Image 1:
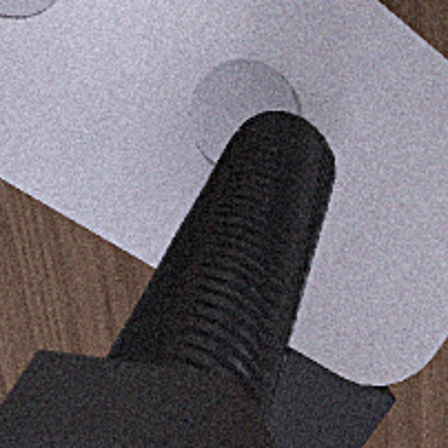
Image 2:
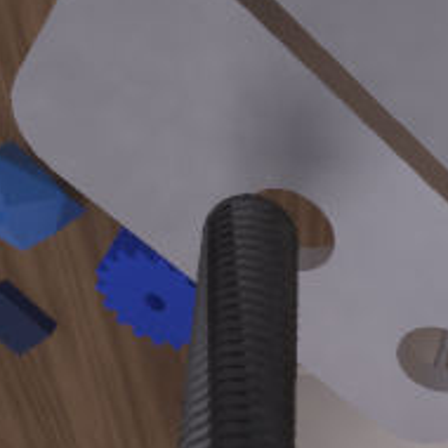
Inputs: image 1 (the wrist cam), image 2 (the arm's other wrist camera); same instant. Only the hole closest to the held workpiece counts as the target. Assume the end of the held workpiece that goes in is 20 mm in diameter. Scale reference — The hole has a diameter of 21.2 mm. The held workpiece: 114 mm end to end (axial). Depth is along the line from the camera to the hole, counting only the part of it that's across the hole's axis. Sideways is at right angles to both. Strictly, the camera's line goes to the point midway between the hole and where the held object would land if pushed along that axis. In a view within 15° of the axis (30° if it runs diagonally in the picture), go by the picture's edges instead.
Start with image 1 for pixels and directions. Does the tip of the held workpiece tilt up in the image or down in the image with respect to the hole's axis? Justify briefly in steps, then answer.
Tip at x=282, y=164
50 mm back along its center line: x=233, y=284
If it were straight, that would be at x=337, y=234
The difference has a component of 46.2 px down in the image
At about 7.05 px/mm, that's 46.2 / 7.05 = 6.6 mm
Its rear end leans asin(6.6 / 50) = 8° that way, so its tip points up in the image
So: up
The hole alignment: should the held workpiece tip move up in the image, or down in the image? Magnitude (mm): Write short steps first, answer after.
Tip at x=282, y=164, hole at x=247, y=121
Gap along the axis ≈ 10.3 mm
Pushed straight in, it lands at x=274, y=153
Its miss has a component of 33.9 px down in the image
Scale that way ≈ 5.65 px/mm
Offset = 33.9 / 5.65 = 6.0 mm
So: 6.0 mm up
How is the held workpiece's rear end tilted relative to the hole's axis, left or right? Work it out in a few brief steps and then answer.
Tip at x=282, y=164
50 mm back along its center line: x=233, y=284
If it were straight, that would be at x=337, y=234
The difference has a component of 106.0 px left
At about 7.06 px/mm, that's 106.0 / 7.06 = 15.0 mm
Its rear end leans asin(15.0 / 50) = 17° that way, so its tip points right
So: left
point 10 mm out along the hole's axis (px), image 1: x=254, y=130
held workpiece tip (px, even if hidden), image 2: x=251, y=235
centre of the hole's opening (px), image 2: x=288, y=231
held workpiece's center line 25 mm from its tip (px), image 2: x=246, y=309
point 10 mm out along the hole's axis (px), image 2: x=273, y=261
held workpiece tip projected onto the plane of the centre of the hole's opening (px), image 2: x=267, y=203
